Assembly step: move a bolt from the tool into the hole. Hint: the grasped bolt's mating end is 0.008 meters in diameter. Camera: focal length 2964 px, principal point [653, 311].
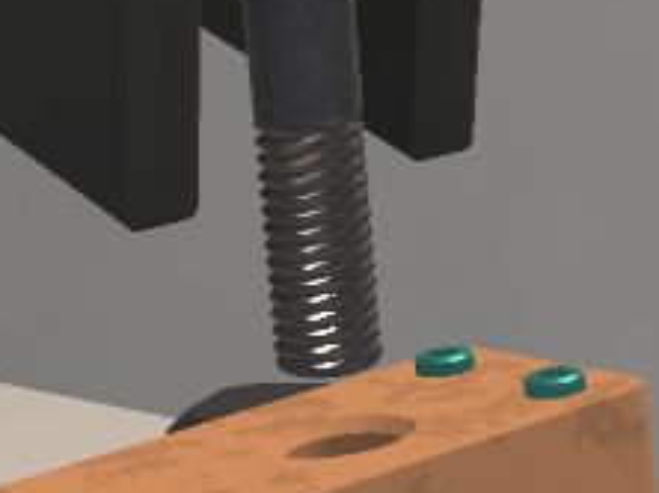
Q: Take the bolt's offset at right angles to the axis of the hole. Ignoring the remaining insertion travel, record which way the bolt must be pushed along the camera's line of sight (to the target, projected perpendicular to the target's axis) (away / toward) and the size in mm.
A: Toward, 3.2 mm
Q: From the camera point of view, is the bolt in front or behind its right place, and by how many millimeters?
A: Behind, 3.2 mm
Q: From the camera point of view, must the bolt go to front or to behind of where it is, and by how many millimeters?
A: To front, 3.2 mm
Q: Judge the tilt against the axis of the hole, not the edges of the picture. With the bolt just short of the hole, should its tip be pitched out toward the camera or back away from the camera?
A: Out toward the camera
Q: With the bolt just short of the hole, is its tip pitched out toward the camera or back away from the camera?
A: Back away from the camera
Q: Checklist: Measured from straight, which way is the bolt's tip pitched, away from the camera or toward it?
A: The tip is pitched 6° away from the camera.
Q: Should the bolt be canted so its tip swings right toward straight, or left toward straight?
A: Right
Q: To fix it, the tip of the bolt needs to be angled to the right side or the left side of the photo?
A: It needs to be angled to the right side.
